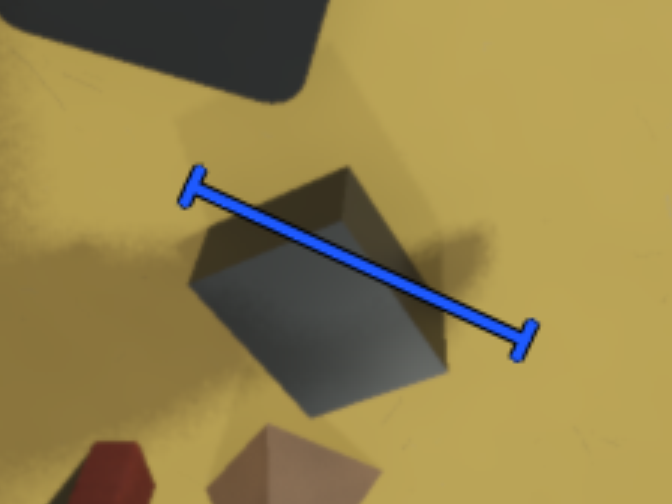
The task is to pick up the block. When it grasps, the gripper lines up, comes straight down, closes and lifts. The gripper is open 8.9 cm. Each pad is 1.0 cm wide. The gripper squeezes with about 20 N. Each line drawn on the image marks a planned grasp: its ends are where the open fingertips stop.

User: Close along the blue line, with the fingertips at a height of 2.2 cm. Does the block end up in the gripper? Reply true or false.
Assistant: false
